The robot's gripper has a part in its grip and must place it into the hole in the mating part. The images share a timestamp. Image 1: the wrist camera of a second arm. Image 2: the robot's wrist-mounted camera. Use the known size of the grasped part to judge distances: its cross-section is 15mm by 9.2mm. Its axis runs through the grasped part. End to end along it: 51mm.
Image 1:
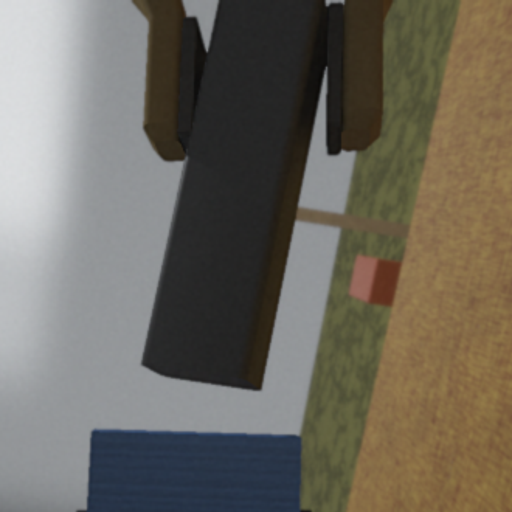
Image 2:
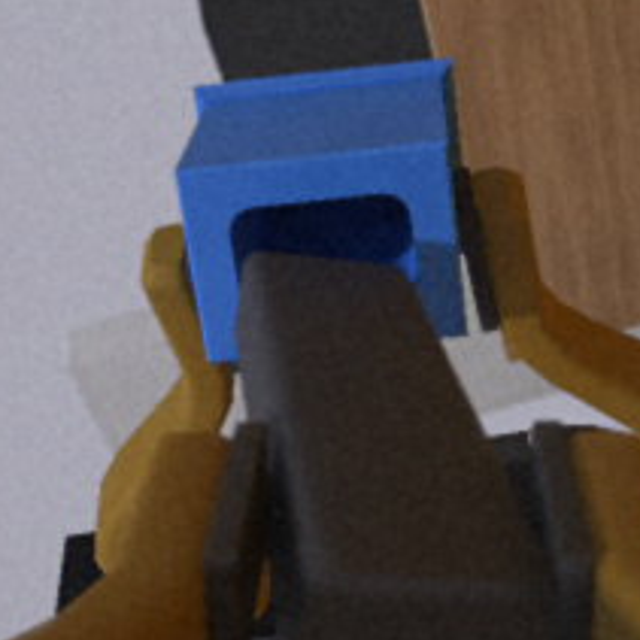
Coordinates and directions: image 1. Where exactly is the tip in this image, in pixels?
[201, 377]
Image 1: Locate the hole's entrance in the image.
[200, 437]
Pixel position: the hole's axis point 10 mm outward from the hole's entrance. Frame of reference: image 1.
[203, 363]
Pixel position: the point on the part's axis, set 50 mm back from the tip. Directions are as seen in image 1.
[273, 26]
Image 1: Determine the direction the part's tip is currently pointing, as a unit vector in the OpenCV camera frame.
[-0.20, 0.98, -0.08]
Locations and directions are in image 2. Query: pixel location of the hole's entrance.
[324, 256]
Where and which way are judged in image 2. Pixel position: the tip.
[321, 307]
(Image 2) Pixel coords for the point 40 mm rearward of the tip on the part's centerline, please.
[396, 543]
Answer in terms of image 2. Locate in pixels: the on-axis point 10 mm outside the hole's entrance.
[319, 297]
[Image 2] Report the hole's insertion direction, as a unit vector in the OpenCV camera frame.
[0.00, -0.35, 0.94]
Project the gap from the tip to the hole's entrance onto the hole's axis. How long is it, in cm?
0.78 cm
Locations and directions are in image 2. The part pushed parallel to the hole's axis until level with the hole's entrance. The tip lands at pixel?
[325, 274]
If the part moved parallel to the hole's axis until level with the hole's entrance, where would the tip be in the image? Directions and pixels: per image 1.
[199, 436]
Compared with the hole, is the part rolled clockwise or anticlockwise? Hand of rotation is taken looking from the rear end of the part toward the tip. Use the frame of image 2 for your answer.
Clockwise
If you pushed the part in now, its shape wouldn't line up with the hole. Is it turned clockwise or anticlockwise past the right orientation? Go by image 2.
It's turned clockwise past it.
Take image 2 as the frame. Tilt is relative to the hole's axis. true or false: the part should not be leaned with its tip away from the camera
true
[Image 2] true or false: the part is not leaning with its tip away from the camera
false
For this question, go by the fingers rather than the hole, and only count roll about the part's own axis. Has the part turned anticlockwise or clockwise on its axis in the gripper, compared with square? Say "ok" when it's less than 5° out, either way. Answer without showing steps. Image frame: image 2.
Clockwise
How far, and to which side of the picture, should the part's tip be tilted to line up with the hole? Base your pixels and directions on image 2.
9° to the right
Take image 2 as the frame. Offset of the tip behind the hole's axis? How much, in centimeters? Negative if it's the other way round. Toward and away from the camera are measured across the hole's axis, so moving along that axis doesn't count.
0.18
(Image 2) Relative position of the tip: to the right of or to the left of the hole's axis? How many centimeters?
Right, 0.03 cm
